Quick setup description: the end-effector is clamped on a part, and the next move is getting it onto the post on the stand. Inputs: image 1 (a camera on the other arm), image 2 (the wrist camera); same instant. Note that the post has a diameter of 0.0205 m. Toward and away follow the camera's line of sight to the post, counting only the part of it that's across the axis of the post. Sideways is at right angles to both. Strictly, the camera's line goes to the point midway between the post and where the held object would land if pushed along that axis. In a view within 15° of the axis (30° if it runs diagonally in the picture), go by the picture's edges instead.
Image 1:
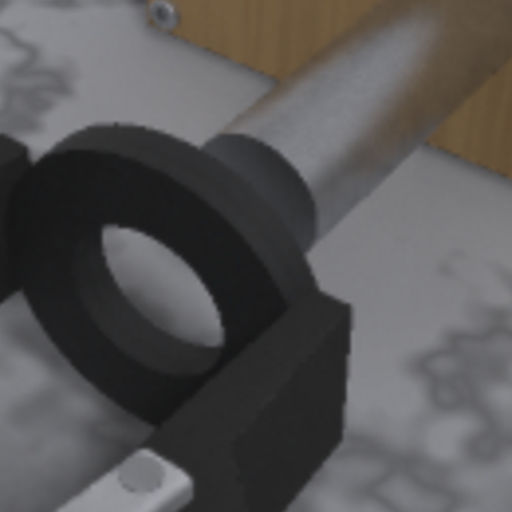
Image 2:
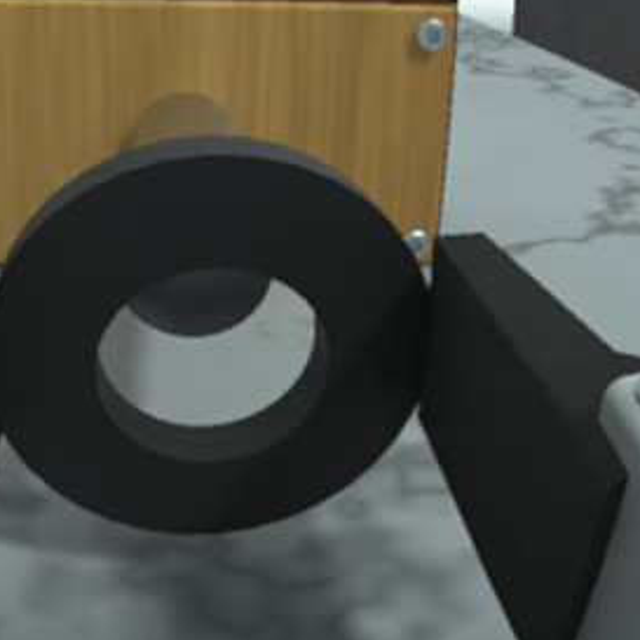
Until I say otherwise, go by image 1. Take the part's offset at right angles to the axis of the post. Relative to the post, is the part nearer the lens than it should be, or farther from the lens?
Nearer

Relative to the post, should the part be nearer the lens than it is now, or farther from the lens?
Farther

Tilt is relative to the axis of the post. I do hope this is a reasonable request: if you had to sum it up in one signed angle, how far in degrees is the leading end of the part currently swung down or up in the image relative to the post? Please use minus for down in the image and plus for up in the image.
+3°

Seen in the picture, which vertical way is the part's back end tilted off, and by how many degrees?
Down, 3°

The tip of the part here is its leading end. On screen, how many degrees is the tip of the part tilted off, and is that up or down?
3°, up
